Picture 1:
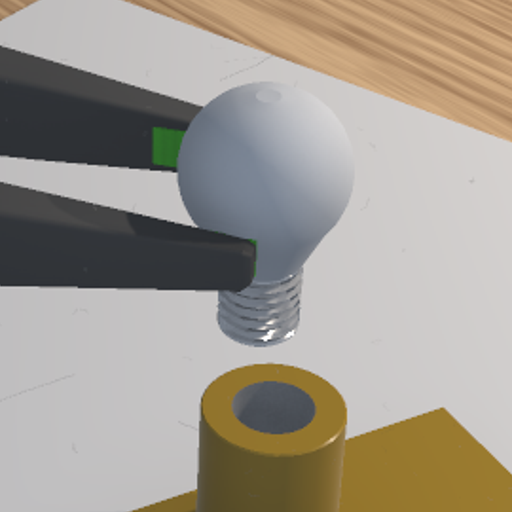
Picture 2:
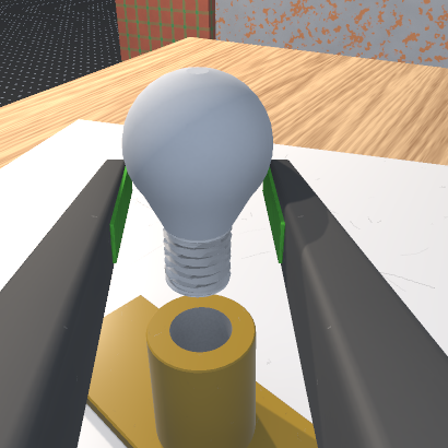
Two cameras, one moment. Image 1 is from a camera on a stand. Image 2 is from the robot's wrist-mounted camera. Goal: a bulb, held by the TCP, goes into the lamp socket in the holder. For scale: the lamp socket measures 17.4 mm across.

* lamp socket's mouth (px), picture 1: (273, 407)
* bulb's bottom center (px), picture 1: (258, 322)
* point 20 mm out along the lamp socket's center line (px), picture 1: (278, 329)
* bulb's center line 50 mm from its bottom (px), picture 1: (268, 114)
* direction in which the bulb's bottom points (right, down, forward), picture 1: [0.03, 0.82, 0.58]
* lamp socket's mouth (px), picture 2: (200, 328)
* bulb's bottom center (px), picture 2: (197, 277)
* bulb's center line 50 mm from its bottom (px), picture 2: (197, 89)
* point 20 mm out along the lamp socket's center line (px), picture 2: (197, 270)
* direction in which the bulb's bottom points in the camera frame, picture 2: [0.00, 0.90, 0.43]
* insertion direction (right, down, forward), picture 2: [0.04, 0.90, 0.43]
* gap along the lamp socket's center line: 20.9 mm
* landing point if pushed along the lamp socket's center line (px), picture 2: (200, 339)
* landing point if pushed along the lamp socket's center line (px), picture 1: (253, 403)

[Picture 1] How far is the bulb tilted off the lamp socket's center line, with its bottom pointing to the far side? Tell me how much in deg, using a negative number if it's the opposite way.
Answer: 2

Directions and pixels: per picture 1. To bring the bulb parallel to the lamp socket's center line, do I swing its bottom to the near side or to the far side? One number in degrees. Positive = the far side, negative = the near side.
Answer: -2

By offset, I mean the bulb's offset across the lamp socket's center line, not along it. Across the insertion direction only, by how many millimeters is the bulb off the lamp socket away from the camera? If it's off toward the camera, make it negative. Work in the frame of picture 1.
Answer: +0.8 mm

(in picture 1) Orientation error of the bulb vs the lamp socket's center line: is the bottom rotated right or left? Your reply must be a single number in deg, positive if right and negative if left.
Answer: 0

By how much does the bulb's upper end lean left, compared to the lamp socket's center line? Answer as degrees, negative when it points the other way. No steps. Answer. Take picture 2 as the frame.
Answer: -2

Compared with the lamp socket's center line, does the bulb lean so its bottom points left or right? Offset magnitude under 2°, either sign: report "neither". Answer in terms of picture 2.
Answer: left
